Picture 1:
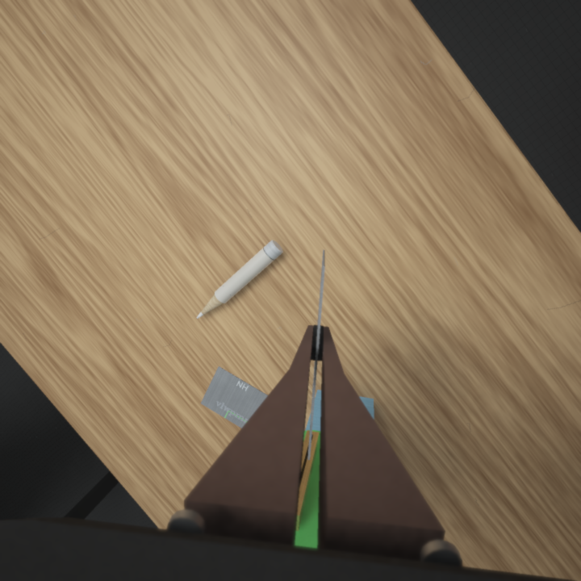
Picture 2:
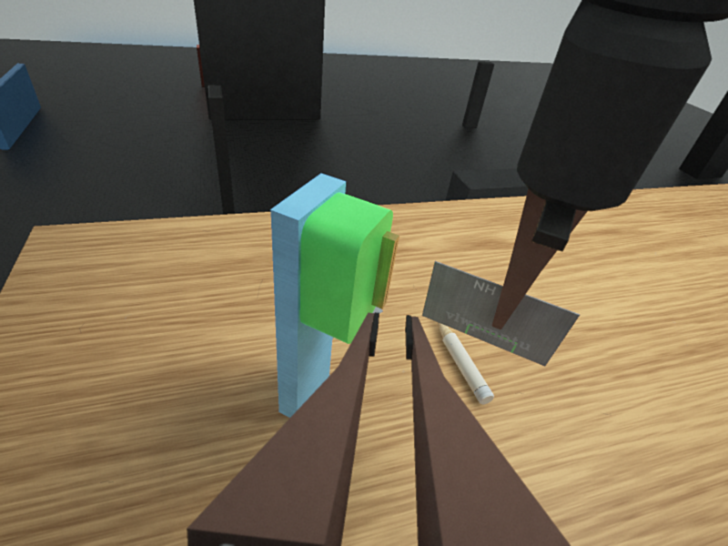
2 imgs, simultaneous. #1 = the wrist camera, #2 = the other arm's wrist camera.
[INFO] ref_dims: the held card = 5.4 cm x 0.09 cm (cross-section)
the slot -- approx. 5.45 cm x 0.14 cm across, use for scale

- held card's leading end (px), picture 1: (311, 422)
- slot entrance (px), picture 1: (304, 465)
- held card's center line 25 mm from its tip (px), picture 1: (314, 378)
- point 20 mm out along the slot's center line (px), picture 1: (306, 433)
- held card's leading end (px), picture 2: (427, 290)
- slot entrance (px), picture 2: (390, 274)
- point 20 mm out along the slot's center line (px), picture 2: (417, 285)
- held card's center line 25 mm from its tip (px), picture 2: (464, 304)
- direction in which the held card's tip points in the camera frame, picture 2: [-0.89, -0.36, 0.28]
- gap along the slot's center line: 28 mm
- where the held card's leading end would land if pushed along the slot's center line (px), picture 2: (389, 275)
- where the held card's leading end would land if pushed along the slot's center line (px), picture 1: (307, 468)
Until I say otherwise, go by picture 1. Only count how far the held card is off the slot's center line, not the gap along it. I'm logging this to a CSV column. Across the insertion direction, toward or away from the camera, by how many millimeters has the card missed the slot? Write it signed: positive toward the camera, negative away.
1
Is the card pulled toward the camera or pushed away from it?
pulled
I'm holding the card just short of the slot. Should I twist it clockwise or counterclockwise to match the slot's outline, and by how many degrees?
Clockwise, 8 degrees.
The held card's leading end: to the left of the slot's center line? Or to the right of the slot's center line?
right
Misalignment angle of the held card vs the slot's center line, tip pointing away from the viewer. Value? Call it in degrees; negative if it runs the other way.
0
